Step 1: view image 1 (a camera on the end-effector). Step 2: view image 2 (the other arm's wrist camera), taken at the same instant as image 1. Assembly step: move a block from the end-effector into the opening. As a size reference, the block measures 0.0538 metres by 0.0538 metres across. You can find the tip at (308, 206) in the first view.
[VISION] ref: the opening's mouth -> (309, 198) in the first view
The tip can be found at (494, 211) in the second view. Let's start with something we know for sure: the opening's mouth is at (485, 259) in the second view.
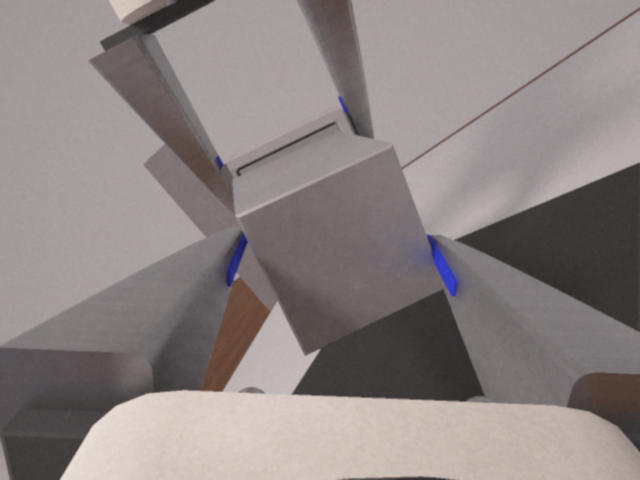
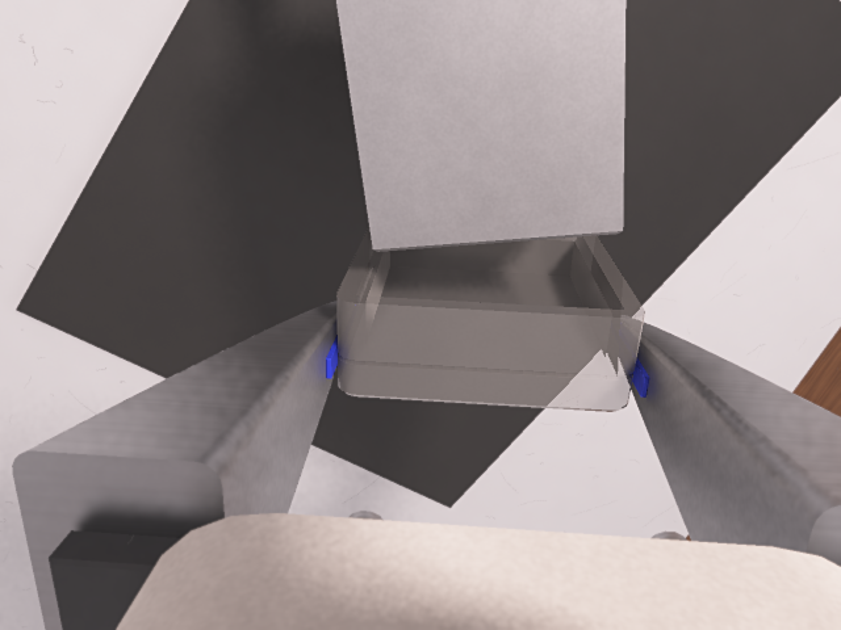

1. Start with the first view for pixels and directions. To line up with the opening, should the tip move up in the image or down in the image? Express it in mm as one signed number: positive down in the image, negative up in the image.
-1

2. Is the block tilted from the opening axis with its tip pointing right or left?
left

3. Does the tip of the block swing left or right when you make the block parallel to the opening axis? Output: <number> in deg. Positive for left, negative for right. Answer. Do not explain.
-7

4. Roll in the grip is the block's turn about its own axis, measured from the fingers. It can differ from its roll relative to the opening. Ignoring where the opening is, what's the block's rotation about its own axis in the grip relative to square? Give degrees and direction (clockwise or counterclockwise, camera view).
26° counterclockwise

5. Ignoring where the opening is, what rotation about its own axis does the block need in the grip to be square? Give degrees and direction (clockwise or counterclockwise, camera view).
26° clockwise

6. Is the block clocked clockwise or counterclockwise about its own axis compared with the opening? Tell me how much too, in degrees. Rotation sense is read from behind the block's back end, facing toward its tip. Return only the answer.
clockwise, 2°

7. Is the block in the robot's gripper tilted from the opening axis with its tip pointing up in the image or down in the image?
down

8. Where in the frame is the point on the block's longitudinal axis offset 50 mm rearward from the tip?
(328, 231)

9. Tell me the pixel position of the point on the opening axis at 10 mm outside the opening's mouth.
(310, 203)

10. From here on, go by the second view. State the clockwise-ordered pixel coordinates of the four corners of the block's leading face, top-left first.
(406, 194), (587, 179), (618, 233), (377, 251)

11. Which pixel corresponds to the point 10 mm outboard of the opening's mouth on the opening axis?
(488, 222)

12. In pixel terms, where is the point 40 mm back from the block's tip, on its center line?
(483, 41)

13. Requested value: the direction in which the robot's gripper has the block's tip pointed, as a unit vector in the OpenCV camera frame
[0.11, 0.91, 0.40]

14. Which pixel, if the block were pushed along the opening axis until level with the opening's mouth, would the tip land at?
(491, 259)

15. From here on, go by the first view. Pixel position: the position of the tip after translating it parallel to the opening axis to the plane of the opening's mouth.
(307, 200)

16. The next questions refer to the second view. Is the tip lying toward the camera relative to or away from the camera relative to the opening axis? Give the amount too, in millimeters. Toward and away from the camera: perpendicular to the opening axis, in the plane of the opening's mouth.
0 mm
